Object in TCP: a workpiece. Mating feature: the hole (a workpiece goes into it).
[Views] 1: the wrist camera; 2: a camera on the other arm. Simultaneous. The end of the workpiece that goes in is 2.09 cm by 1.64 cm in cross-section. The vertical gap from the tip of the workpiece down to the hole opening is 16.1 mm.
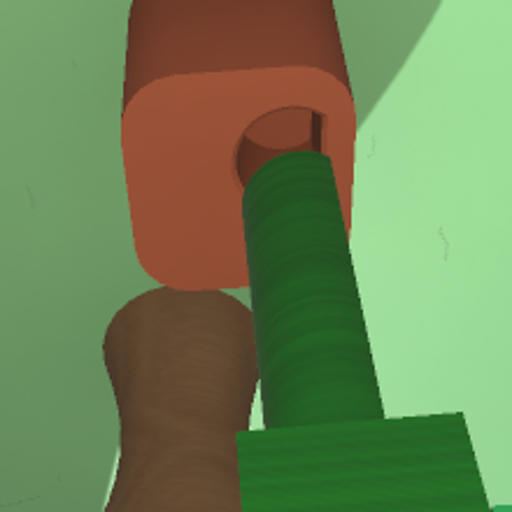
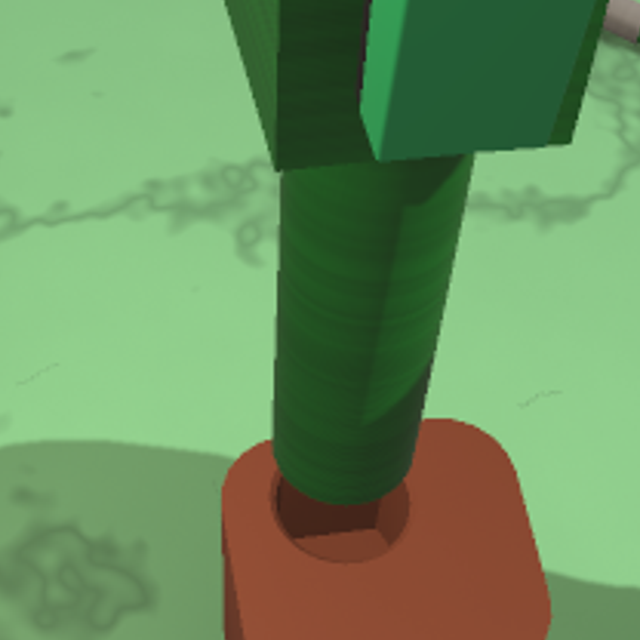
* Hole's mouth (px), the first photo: (290, 163)
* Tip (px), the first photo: (297, 203)
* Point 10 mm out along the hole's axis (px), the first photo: (293, 191)
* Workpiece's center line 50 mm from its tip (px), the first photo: (327, 381)
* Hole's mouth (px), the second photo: (343, 497)
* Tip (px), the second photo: (343, 443)
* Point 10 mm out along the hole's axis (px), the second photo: (348, 465)
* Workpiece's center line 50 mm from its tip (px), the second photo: (370, 215)
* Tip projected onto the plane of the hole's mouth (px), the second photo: (335, 496)
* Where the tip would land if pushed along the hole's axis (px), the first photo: (292, 157)
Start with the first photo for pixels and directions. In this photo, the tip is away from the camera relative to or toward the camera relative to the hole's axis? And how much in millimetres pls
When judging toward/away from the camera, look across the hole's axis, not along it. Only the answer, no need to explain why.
Toward, 1.1 mm
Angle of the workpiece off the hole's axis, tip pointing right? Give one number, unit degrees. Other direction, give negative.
-1
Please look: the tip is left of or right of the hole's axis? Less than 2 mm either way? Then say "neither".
neither
